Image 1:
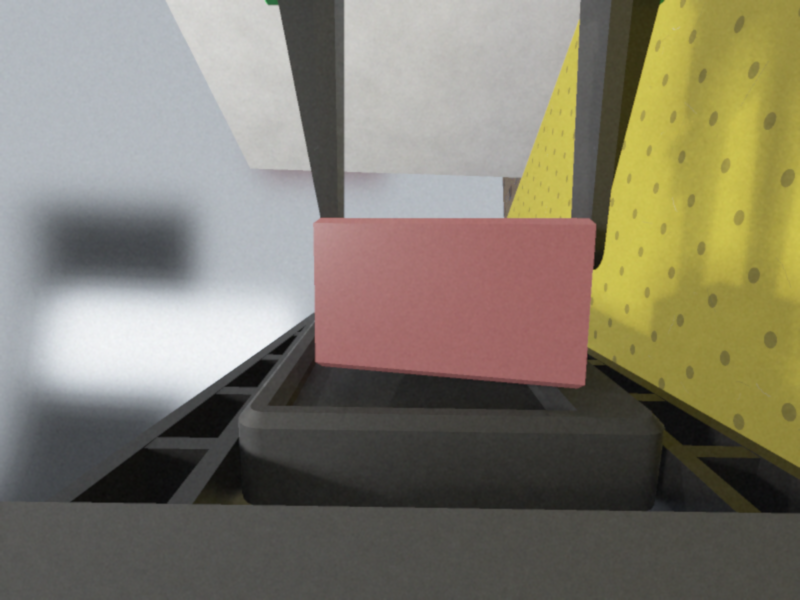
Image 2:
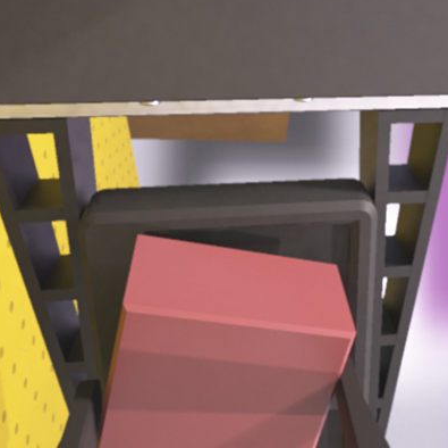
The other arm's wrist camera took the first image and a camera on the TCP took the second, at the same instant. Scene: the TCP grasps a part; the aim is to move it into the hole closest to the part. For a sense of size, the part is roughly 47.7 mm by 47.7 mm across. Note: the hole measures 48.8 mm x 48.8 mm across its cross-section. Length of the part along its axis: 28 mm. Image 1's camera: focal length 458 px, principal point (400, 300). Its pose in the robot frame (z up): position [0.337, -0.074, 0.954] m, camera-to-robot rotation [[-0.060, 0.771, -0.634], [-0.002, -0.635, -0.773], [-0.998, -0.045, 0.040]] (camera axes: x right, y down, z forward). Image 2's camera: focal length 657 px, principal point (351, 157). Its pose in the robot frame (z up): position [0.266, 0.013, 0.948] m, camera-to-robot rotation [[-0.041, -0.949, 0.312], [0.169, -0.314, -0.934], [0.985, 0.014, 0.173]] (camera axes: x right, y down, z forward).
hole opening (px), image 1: (416, 359)
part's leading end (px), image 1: (457, 346)
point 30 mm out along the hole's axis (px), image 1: (420, 225)
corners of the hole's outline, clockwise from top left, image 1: (326, 330), (501, 333), (561, 405), (281, 401)
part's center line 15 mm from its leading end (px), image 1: (459, 280)
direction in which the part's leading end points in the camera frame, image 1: [-0.01, 0.99, 0.14]
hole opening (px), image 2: (256, 316)
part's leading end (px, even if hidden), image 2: (219, 328)
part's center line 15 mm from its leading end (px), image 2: (220, 370)
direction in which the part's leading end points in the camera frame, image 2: [-0.18, -0.41, 0.90]
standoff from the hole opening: 3.0 mm
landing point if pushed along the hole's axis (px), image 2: (220, 321)
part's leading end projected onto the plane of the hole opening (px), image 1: (457, 359)
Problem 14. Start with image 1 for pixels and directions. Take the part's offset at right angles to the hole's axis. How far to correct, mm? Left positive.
9.1 mm
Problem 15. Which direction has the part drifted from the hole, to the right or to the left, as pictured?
It has drifted to the right.
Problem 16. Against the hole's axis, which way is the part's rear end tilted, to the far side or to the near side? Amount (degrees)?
far side, 2°
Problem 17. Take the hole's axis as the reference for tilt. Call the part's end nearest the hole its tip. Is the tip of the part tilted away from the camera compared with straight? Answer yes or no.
no
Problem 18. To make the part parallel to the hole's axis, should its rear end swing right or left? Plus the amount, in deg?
right, 1°
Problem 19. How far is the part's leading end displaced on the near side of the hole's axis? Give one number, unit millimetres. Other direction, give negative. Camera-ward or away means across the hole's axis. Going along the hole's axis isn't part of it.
-1.4
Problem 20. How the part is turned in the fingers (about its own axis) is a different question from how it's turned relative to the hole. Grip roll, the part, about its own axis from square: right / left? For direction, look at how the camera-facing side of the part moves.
left
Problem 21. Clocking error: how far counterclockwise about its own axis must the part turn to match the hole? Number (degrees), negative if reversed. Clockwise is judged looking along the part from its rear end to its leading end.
+15
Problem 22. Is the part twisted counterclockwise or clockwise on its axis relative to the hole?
clockwise
